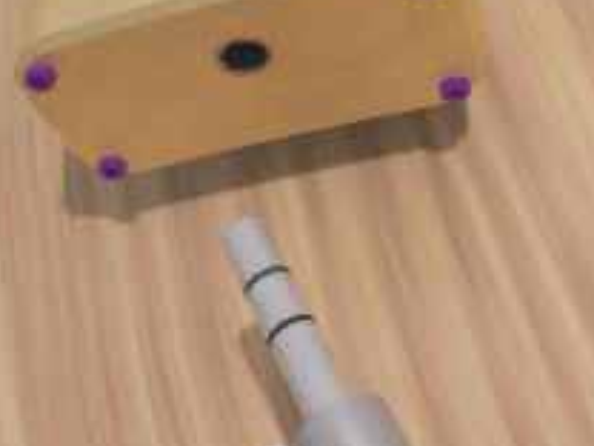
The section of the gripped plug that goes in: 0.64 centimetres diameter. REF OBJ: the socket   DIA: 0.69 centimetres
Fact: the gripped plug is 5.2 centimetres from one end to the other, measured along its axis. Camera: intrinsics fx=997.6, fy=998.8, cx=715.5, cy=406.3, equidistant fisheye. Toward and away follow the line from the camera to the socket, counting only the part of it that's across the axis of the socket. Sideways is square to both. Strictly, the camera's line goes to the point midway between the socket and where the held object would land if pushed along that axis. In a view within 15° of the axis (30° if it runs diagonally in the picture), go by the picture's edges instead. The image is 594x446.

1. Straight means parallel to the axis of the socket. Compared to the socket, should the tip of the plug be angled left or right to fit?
Right.
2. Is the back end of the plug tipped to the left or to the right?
right
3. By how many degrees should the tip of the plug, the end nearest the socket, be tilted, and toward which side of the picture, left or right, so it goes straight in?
20° to the right
